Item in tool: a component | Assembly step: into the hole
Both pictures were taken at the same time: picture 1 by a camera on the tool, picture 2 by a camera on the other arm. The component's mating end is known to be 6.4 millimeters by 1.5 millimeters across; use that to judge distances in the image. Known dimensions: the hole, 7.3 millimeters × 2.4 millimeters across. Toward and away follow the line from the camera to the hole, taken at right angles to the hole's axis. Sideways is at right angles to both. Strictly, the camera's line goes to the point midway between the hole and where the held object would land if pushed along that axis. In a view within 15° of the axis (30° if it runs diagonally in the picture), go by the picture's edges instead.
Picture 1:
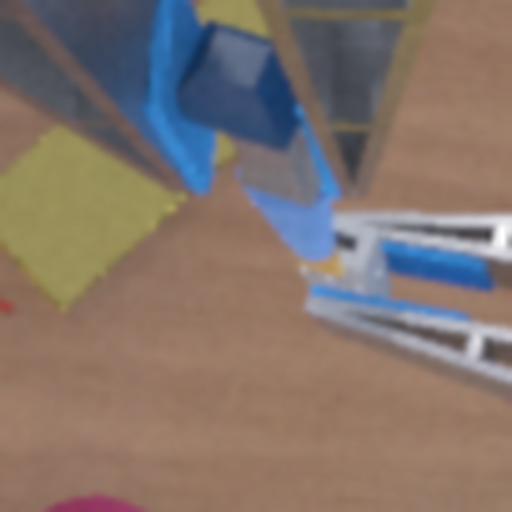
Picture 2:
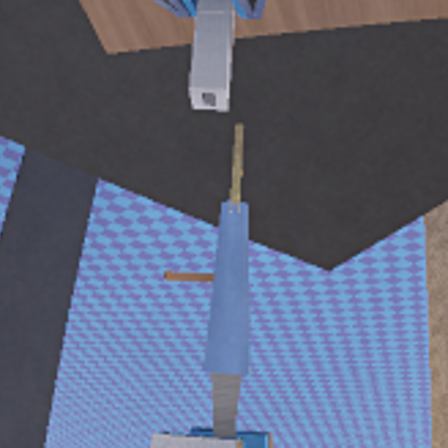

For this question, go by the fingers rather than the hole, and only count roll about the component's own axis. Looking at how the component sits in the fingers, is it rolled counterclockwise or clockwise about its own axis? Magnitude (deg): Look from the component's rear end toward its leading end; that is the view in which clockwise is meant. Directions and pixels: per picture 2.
Hard to tell from this view: probably between 37° clockwise and 9° clockwise. I'd look again from closer, or from another side.
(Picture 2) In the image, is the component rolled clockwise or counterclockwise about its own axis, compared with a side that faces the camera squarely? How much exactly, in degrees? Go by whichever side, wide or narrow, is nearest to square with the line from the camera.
Unclear from this view: probably between 10° clockwise and 27° counterclockwise. I'd look again from closer, or from another side.
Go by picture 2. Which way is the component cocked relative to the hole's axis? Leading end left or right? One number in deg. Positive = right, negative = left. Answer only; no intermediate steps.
0
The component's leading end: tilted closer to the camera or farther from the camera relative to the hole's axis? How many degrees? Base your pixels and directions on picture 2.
0°
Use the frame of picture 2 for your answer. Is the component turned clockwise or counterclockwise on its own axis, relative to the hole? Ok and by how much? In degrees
Unclear from this view: somewhere between 10° clockwise and 18° counterclockwise. A closer look or another angle would help.
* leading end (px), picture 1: [322, 267]
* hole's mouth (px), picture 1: [334, 237]
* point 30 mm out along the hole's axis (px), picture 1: [312, 176]
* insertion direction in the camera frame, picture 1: [-0.03, 0.13, 0.99]
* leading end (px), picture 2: [239, 129]
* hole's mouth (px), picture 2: [209, 99]
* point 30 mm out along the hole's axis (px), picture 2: [197, 262]
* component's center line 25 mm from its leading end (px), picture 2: [231, 268]
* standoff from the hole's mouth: 5.8 mm
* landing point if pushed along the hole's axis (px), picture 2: [241, 99]
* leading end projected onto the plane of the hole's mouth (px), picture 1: [326, 277]
